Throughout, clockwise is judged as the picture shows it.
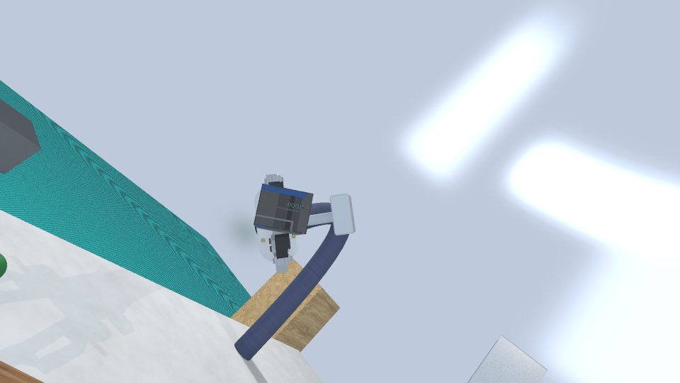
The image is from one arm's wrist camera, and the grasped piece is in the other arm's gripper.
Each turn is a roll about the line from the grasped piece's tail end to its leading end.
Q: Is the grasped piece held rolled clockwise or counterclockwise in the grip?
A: clockwise
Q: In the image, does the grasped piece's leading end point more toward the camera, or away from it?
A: toward
